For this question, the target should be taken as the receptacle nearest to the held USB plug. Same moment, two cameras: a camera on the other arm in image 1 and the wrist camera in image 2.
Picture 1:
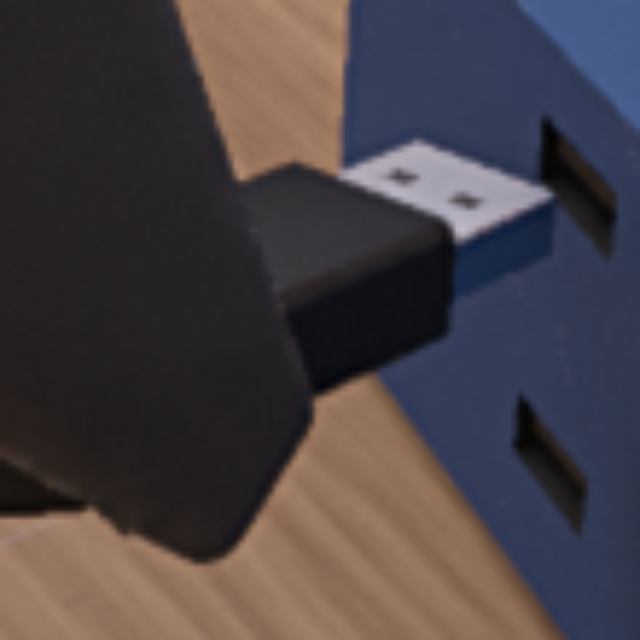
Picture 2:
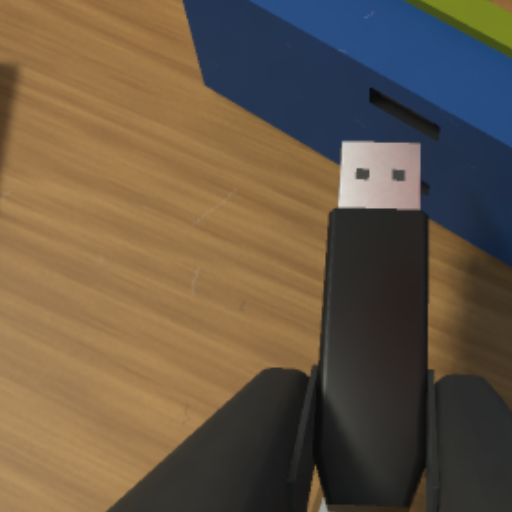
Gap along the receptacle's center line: 6.9 mm
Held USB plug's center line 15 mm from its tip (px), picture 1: (341, 260)
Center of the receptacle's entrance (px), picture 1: (576, 187)
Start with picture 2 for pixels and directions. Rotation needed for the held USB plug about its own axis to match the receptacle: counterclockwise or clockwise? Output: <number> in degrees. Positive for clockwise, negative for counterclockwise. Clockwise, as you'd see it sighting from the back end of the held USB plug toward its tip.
+3
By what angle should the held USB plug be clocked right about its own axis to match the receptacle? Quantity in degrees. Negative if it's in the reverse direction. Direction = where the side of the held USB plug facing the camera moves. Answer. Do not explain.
+3
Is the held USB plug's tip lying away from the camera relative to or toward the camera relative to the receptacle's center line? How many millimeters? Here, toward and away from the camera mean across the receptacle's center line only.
Toward, 0.2 mm
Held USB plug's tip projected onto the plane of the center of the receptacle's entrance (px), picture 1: (578, 187)
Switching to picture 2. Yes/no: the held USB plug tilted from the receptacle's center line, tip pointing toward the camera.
No
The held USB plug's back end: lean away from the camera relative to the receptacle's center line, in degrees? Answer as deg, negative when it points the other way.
-11
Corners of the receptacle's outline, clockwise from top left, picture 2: (369, 86), (440, 126), (437, 141), (369, 102)
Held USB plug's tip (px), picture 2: (381, 148)
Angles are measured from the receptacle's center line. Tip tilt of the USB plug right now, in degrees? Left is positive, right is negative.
+28°
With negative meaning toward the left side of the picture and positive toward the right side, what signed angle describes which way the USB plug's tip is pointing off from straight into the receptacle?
-28°
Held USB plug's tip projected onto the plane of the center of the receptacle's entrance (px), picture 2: (405, 114)
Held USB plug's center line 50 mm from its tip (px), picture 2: (368, 495)
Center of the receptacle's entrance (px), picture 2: (403, 114)
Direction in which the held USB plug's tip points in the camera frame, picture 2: [0.04, -0.85, 0.52]
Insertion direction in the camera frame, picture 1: [0.91, -0.16, 0.38]
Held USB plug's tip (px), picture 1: (484, 198)
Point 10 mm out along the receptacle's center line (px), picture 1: (438, 203)
